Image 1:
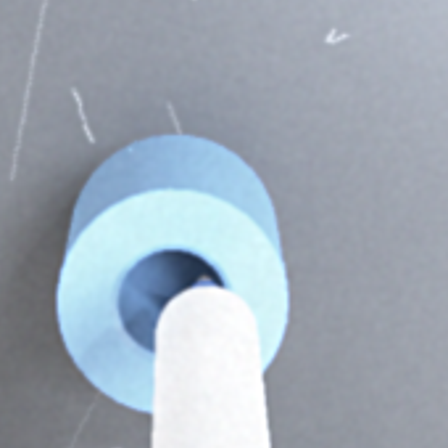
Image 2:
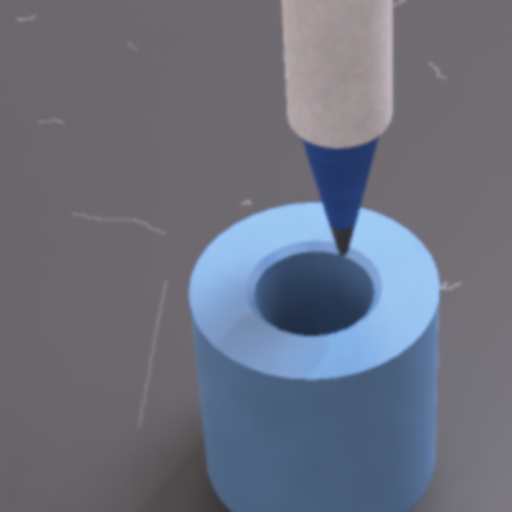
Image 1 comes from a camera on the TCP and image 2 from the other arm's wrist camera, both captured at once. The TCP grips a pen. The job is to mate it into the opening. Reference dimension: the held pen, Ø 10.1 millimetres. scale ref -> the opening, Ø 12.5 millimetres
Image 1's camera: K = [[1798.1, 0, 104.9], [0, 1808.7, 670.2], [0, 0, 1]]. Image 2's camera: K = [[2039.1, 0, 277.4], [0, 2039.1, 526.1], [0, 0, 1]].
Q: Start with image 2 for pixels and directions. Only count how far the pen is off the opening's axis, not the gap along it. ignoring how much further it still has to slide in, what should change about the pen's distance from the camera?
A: make it closer

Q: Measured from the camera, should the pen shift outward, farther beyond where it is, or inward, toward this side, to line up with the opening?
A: Inward

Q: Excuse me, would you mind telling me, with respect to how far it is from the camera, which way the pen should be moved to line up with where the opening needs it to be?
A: Nearer the camera

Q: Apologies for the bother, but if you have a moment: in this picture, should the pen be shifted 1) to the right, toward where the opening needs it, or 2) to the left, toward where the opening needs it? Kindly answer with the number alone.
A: 2

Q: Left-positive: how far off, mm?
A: -3 mm
